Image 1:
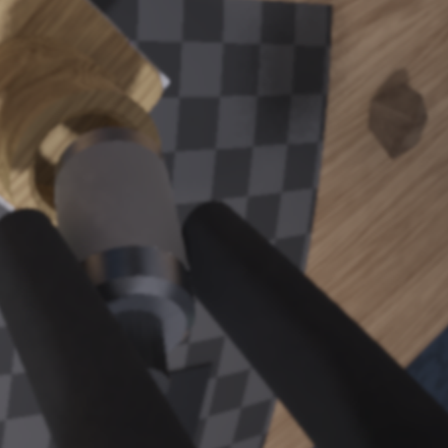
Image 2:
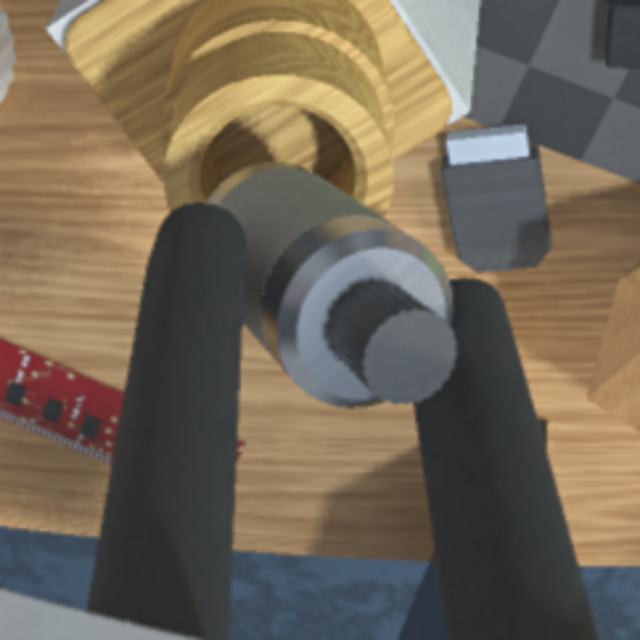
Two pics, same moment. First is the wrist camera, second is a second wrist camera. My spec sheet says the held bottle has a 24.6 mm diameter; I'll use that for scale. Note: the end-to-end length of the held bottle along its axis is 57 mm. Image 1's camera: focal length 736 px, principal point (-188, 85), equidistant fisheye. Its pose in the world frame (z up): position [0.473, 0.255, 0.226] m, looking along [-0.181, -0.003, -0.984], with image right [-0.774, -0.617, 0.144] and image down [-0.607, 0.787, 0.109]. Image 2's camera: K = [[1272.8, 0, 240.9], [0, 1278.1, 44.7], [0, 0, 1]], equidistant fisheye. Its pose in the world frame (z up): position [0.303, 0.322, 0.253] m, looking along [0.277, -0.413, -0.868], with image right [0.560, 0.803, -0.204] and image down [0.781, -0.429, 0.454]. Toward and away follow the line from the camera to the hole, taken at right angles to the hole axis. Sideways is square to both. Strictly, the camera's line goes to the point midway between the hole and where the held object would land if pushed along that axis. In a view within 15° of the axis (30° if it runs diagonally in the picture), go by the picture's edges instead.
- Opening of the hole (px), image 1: (88, 169)
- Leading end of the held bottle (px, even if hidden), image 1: (109, 167)
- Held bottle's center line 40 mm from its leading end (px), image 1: (126, 308)
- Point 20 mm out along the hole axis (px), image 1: (120, 205)
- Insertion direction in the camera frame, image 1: [-0.01, -0.28, 0.96]
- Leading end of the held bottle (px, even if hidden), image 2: (266, 233)
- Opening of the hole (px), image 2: (278, 182)
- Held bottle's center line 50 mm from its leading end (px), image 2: (386, 337)
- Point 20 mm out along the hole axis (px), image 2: (278, 241)
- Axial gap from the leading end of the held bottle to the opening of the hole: 10 mm
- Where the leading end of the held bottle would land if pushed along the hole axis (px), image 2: (267, 204)
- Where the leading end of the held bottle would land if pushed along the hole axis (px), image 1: (93, 150)
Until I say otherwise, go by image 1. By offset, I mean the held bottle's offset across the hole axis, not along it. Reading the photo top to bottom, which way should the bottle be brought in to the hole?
Toward the bottom
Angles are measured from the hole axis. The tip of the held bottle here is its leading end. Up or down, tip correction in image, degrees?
Down 21.8°
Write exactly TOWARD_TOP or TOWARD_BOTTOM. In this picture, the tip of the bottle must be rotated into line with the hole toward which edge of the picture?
TOWARD_BOTTOM
